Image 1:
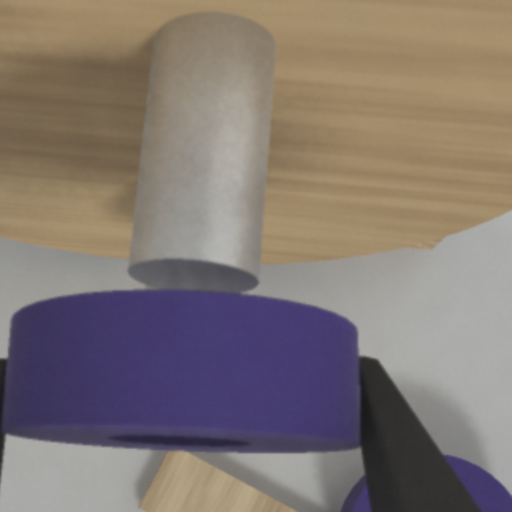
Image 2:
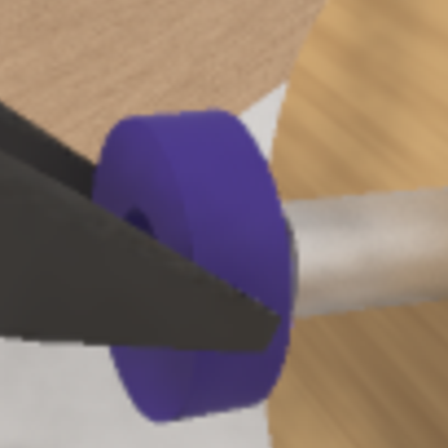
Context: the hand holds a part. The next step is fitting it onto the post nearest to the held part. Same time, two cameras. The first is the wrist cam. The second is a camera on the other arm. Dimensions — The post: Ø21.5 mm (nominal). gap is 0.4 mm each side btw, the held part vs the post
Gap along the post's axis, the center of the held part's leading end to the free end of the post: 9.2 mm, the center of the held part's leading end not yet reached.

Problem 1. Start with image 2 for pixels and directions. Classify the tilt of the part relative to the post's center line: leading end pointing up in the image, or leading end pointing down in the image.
up
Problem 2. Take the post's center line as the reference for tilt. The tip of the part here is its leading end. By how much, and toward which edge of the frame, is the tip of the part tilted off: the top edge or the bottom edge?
2° toward the top edge
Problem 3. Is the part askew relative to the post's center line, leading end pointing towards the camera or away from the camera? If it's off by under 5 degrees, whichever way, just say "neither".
neither
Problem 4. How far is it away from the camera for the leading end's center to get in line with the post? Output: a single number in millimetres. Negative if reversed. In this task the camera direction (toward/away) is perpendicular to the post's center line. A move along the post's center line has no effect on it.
-0.3
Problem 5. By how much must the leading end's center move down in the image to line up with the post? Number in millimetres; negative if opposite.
1.5
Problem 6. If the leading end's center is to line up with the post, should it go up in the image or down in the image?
down
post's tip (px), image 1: [192, 278]
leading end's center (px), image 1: [182, 330]
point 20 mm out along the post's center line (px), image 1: [181, 400]
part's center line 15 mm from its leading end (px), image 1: [179, 425]
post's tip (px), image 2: [277, 260]
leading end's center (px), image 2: [229, 257]
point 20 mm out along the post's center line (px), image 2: [174, 271]
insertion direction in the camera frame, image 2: [0.91, -0.04, 0.41]
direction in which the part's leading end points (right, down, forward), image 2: [0.89, -0.06, 0.46]
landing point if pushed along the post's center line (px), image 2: [275, 252]
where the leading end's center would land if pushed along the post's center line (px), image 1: [187, 275]
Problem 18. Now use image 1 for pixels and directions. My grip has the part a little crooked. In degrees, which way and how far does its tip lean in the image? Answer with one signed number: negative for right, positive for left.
4°
